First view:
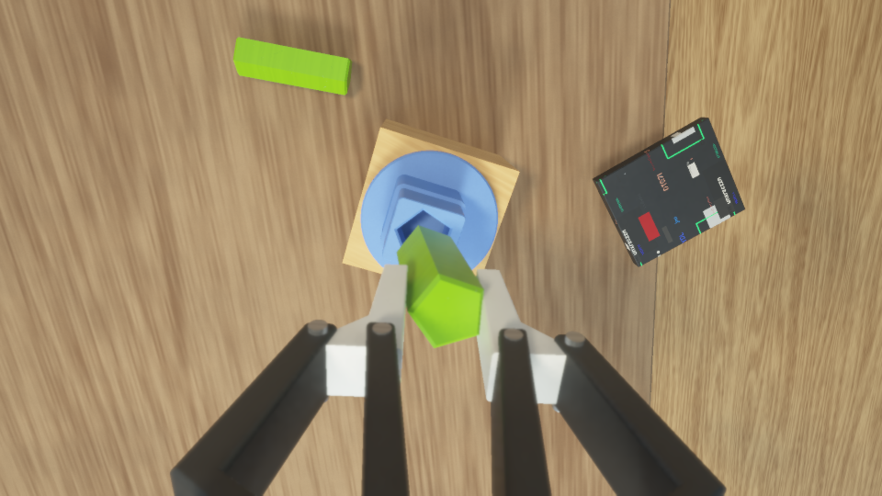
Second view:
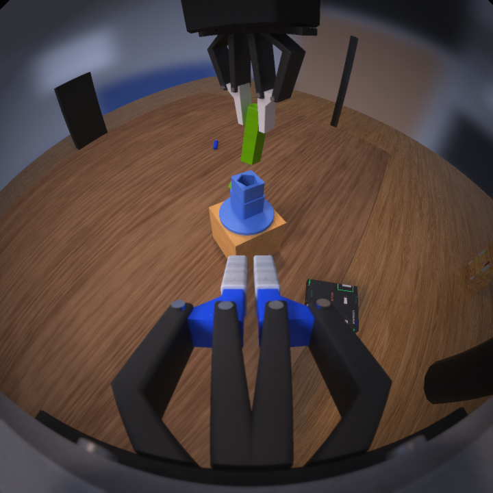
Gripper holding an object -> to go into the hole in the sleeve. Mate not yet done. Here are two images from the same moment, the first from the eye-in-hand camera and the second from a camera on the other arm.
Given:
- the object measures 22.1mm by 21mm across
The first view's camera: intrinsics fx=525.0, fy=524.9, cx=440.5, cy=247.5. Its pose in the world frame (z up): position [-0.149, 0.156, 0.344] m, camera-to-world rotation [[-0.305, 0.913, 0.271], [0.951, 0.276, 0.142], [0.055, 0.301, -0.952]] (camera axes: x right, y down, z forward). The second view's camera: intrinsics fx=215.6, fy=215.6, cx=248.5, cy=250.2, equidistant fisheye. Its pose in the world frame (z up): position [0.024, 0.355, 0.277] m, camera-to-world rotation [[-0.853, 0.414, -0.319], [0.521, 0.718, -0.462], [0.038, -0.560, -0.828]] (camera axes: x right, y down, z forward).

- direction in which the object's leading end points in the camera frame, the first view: [-0.13, -0.25, 0.96]
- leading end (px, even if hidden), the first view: (425, 252)
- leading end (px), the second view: (249, 160)
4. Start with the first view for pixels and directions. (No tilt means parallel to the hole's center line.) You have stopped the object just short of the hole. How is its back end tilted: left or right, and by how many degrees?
Right, 4°
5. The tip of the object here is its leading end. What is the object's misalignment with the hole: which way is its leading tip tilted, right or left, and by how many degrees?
Left, 4 degrees
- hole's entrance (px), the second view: (247, 179)
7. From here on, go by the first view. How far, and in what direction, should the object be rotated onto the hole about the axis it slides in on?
14 degrees clockwise
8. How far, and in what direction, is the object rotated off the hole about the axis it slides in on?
14 degrees counterclockwise
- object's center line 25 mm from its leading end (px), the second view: (252, 140)
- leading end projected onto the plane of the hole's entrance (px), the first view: (424, 233)
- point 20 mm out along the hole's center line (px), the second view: (248, 165)
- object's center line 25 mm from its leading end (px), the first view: (432, 270)
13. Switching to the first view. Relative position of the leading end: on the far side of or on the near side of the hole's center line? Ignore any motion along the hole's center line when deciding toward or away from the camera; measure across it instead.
near side
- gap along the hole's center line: 26.4 mm
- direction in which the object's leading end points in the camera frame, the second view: [-0.12, 0.54, 0.83]
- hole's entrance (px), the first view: (423, 237)
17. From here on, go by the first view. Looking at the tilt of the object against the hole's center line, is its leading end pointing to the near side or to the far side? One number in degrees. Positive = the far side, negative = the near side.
+2
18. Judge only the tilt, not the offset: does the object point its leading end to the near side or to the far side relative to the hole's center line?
far side
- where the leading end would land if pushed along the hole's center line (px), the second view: (249, 178)
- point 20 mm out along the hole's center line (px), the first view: (424, 251)
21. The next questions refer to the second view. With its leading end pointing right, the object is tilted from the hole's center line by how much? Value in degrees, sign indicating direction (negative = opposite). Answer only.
-5
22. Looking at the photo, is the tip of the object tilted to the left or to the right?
To the left.
